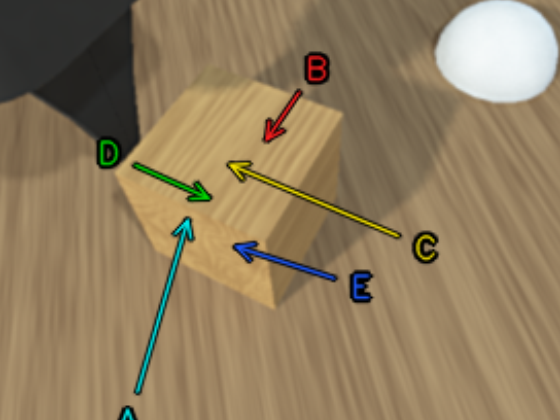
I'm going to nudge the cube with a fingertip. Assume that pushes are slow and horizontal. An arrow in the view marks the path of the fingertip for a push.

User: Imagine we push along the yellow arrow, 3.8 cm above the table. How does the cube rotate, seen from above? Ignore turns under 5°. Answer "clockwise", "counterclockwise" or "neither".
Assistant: neither
